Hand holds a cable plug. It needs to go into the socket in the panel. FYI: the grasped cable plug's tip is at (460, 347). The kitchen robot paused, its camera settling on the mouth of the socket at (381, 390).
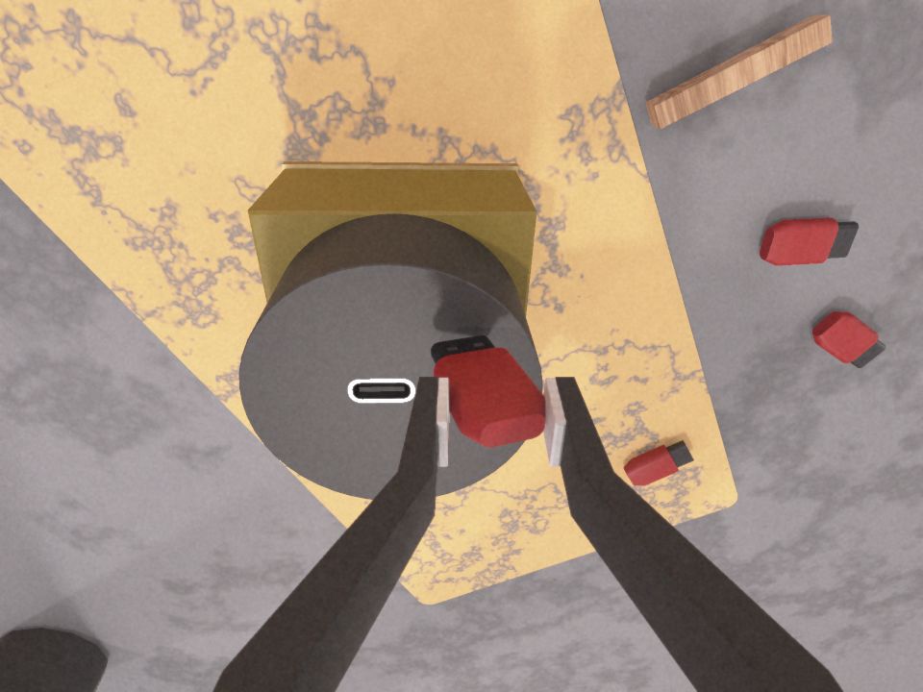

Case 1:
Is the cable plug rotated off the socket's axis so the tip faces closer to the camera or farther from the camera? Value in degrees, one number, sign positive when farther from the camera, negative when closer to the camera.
5

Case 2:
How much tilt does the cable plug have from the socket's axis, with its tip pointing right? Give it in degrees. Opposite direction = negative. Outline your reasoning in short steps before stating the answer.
Tip at (460, 347)
30 mm back along its center line: (501, 411)
If it were straight, that would be at (466, 423)
The difference has a component of 33.8 px right
At about 4.58 px/mm, that's 33.8 / 4.58 = 7.4 mm
Its rear end leans asin(7.4 / 30) = 14° that way, so its tip points left
Answer: -14

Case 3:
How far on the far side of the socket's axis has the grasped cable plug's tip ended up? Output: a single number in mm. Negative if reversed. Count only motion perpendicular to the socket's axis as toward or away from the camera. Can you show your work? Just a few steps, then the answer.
Tip at (460, 347), socket at (381, 390)
Gap along the axis ≈ 4.7 mm
Pushed straight in, it lands at (459, 337)
Its miss has a component of 55.1 px closer to the camera
Scale that way ≈ 2.9 px/mm
Offset = 55.1 / 2.9 = 19.0 mm
Answer: -19.0

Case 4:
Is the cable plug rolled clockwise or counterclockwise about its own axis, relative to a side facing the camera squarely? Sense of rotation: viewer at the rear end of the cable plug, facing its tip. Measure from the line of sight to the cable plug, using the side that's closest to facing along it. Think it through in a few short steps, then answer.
Across its tip, its midline runs from (430, 351) to (488, 342)
Square to the camera, that would run from (434, 363) to (485, 330)
So it's rolled about 27° clockwise
Answer: clockwise
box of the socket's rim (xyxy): [352, 382, 410, 399]
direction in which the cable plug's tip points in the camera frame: [-0.30, -0.46, 0.83]
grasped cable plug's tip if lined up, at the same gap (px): (380, 401)
